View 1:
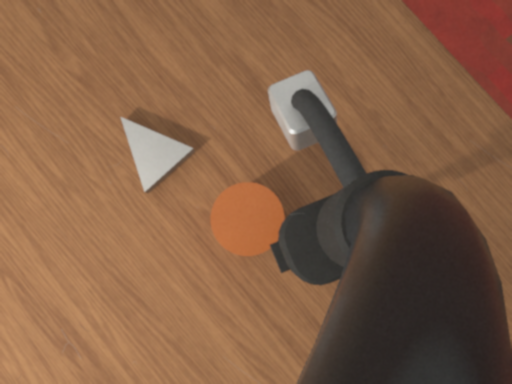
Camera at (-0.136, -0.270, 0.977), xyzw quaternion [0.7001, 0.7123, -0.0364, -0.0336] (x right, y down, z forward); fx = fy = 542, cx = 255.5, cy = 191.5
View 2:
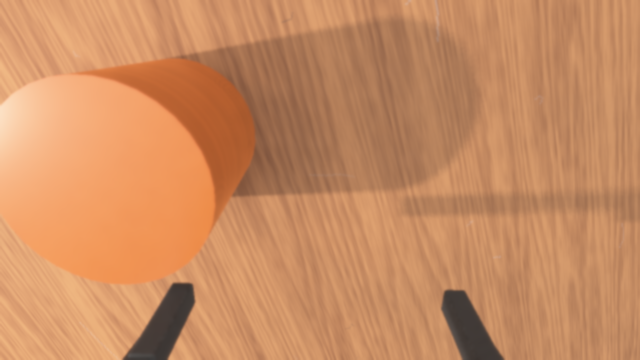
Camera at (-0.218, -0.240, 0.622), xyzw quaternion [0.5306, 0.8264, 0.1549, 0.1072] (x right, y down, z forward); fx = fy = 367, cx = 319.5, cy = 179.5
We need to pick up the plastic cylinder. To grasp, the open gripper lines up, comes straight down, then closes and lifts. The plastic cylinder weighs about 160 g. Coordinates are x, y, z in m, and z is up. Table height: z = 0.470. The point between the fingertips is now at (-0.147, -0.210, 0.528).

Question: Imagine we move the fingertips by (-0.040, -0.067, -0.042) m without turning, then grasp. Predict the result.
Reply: A finger catches its edge, and pushes it aside.
